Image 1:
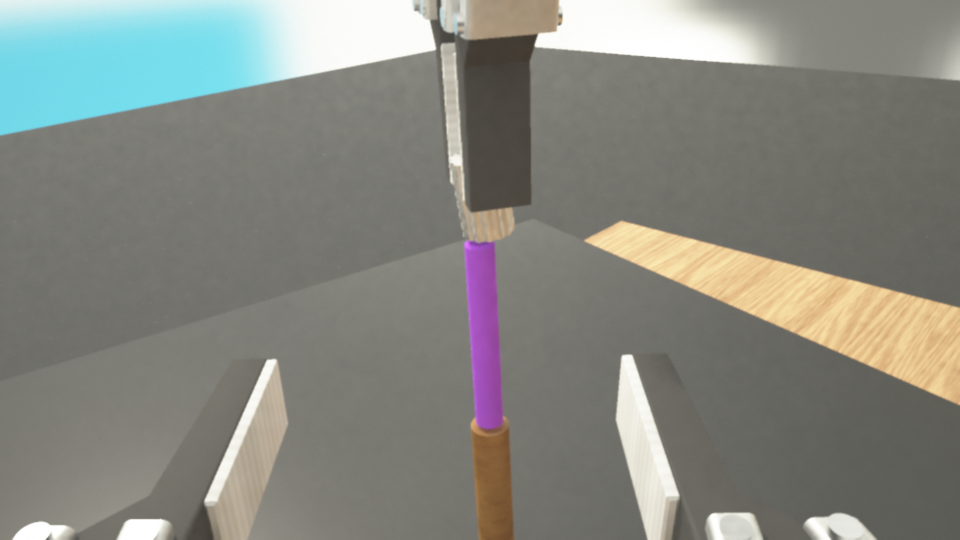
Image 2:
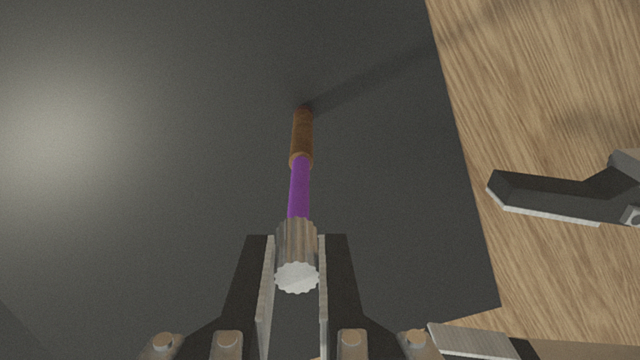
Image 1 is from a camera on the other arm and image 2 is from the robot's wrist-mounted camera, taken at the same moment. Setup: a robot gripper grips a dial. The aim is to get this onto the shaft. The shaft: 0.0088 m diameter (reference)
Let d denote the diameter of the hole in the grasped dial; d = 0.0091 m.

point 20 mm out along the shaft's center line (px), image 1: (475, 174)
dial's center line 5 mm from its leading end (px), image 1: (486, 214)
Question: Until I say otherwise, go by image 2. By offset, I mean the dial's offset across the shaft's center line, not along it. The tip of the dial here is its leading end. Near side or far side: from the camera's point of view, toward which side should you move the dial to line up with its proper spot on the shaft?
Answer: Far side
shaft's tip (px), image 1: (479, 241)
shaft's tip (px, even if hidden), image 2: (297, 234)
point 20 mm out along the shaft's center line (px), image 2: (295, 268)
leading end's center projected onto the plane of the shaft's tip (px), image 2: (296, 227)
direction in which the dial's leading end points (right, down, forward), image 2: [-0.04, -0.56, 0.83]
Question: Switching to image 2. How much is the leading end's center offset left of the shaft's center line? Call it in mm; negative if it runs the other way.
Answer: 0.3
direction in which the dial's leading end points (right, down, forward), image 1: [0.16, 0.87, 0.47]
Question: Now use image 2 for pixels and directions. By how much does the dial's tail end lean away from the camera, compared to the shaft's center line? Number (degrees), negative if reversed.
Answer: 7
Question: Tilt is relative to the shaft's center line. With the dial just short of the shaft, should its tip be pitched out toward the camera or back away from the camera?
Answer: Back away from the camera
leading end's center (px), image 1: (489, 230)
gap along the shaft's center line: 2.8 mm
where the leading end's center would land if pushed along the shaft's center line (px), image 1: (489, 239)
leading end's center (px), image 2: (296, 232)
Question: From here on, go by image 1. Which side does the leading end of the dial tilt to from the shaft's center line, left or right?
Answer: right
